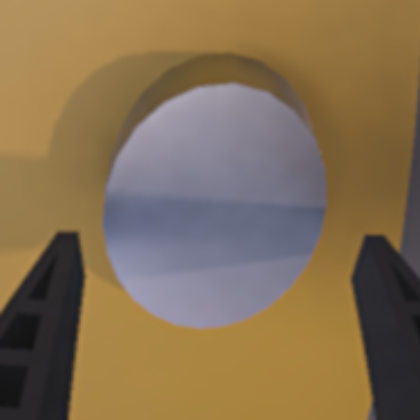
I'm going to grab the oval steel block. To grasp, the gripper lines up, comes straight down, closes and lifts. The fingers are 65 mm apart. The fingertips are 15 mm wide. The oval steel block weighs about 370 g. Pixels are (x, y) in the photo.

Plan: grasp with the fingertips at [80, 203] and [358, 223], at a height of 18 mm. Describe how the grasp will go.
The fingers miss it, and close on air.
